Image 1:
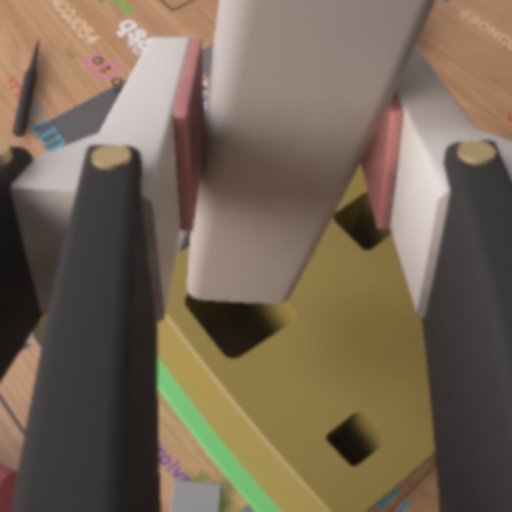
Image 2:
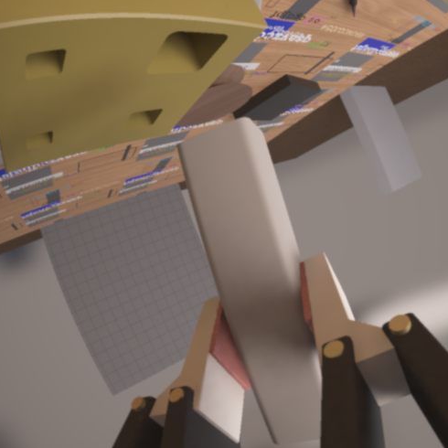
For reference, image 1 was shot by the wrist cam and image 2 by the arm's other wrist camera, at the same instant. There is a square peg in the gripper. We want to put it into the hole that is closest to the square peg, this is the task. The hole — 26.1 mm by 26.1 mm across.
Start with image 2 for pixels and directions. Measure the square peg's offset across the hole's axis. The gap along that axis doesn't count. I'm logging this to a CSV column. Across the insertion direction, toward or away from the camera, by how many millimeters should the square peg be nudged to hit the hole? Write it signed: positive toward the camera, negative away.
-1.0

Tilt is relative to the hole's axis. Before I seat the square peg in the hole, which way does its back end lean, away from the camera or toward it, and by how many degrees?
Toward the camera, by 2 degrees.

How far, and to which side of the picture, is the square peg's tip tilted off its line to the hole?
5° to the right

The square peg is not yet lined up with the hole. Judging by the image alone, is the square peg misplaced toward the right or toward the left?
Toward the right

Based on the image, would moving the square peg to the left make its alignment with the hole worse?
No

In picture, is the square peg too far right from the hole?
Yes
